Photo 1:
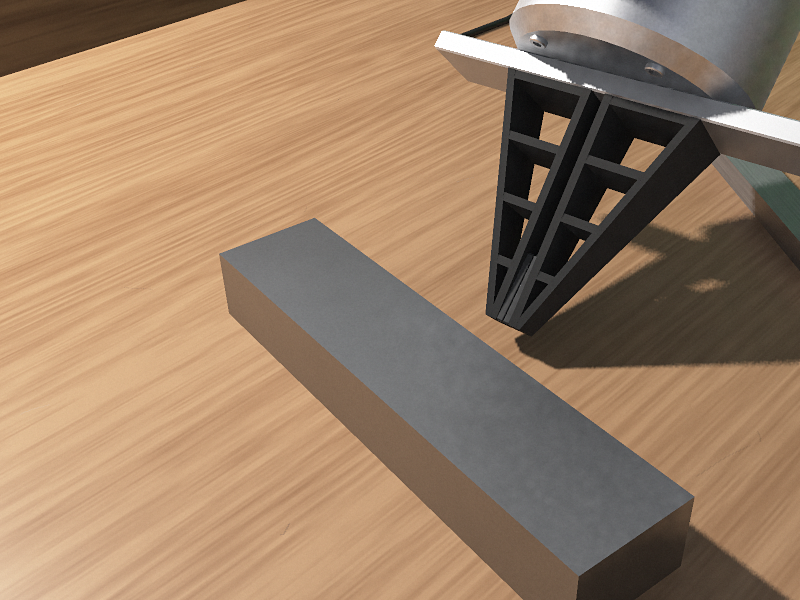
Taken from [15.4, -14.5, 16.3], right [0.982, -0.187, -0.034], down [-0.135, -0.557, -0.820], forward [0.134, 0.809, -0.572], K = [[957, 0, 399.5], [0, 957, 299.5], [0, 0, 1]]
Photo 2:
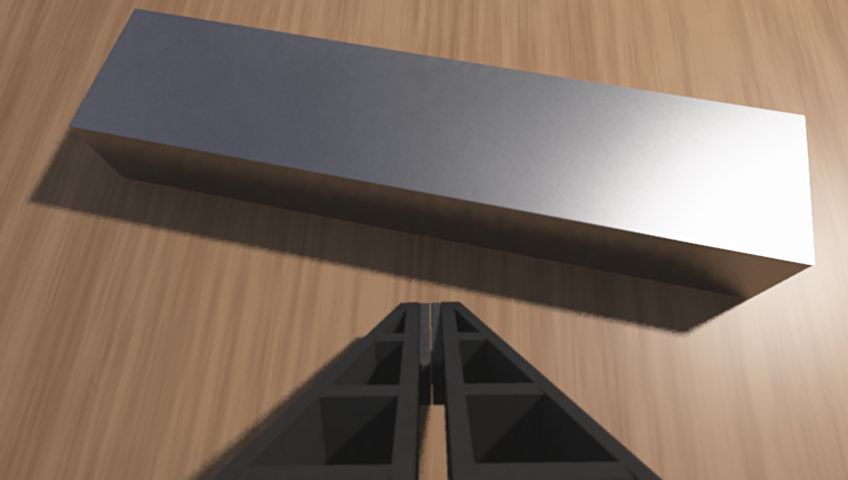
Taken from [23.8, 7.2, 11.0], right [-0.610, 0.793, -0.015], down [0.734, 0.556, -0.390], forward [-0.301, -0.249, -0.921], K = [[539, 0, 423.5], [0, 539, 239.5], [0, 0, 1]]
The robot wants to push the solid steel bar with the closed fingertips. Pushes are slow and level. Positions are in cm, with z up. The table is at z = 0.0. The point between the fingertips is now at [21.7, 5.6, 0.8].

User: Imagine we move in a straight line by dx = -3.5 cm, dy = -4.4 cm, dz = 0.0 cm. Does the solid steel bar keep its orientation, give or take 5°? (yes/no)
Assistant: no

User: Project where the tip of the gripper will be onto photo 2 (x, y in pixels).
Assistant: [372, 92]

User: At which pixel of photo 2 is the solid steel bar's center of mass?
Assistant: [433, 149]

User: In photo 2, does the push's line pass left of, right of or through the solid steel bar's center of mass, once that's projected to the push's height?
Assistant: Left of it
